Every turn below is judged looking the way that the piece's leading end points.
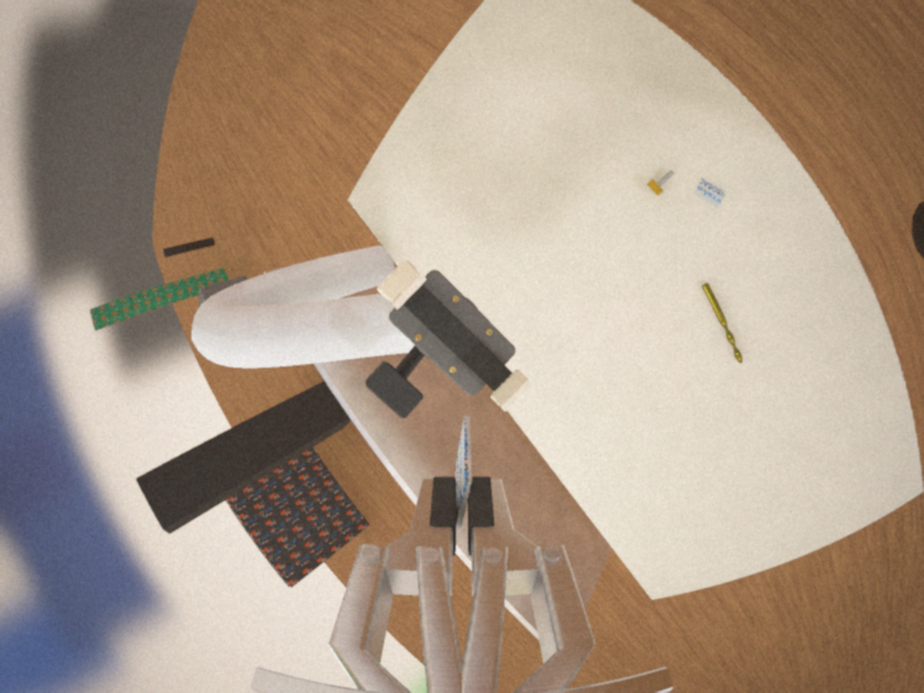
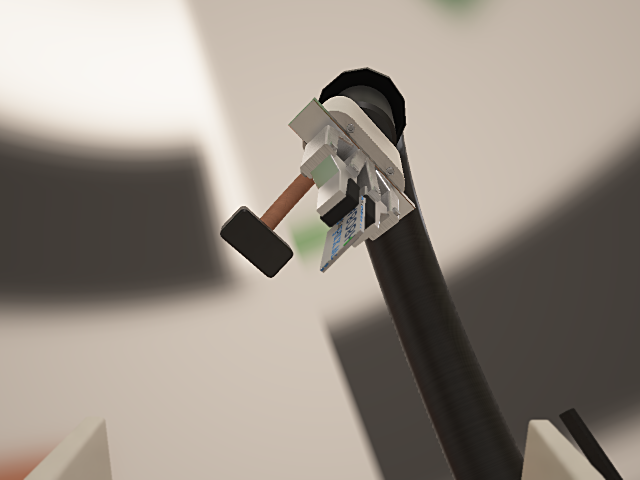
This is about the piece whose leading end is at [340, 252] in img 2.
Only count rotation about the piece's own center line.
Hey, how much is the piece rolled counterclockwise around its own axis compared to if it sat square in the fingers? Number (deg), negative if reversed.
-7.2

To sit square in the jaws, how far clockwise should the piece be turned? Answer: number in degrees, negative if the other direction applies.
-7.2

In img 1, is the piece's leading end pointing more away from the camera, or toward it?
away
